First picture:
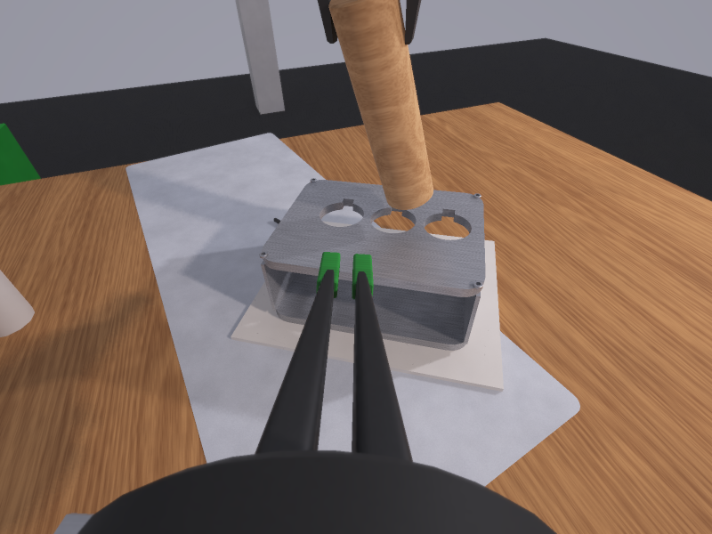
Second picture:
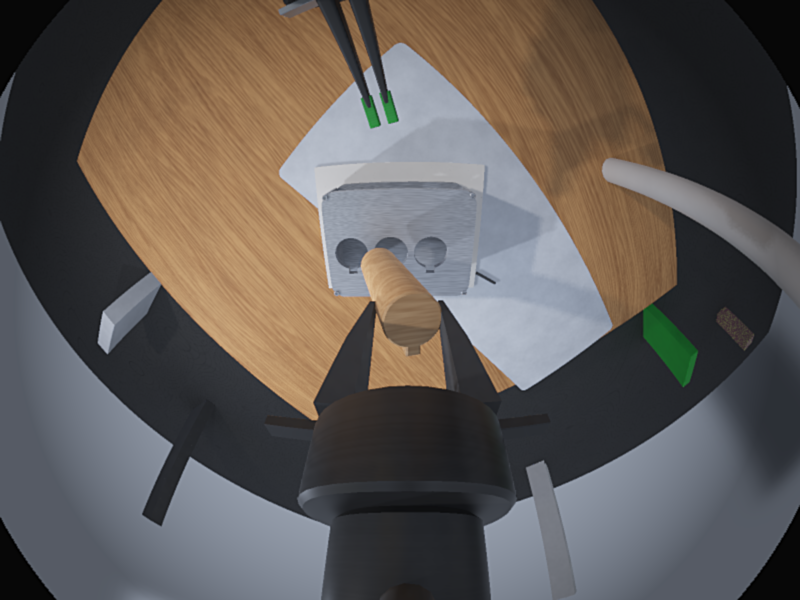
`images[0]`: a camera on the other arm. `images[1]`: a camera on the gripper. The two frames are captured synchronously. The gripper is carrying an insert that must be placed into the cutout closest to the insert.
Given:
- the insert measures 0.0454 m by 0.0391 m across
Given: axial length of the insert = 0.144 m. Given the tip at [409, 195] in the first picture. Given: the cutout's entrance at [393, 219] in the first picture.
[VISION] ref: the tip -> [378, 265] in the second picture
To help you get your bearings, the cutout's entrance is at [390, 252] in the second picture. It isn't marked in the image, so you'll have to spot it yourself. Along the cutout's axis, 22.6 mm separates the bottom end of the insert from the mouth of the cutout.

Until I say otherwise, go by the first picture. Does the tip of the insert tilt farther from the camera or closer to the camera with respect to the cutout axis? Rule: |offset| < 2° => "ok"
farther
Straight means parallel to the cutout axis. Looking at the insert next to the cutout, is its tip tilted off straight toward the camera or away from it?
Its tip is tilted off away from the camera.
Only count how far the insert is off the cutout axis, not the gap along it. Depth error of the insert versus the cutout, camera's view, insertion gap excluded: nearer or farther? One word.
farther
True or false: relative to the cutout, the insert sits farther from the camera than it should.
True
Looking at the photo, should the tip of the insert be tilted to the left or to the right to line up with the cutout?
To the left.
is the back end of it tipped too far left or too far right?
left
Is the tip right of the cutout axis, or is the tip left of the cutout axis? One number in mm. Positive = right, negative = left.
12.8
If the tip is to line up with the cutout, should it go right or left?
left
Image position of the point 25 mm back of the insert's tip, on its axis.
[403, 170]
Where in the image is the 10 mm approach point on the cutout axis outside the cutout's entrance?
[393, 209]
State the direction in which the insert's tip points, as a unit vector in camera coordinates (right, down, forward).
[0.29, 0.65, 0.71]
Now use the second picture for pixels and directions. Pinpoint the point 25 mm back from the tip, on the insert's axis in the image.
[382, 271]
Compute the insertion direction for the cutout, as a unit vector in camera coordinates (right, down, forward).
[0.02, -0.54, 0.84]
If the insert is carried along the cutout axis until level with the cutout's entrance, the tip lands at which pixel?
[380, 257]
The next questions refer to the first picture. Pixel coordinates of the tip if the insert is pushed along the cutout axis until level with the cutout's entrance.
[408, 218]
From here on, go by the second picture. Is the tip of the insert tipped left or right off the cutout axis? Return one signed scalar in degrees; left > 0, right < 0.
11
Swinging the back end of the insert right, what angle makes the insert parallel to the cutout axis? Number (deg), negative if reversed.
-11
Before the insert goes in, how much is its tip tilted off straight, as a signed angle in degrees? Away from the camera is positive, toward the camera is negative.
+12°
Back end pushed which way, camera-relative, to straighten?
Away from the camera.
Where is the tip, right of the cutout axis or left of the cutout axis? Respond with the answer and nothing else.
left
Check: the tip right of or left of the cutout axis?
left
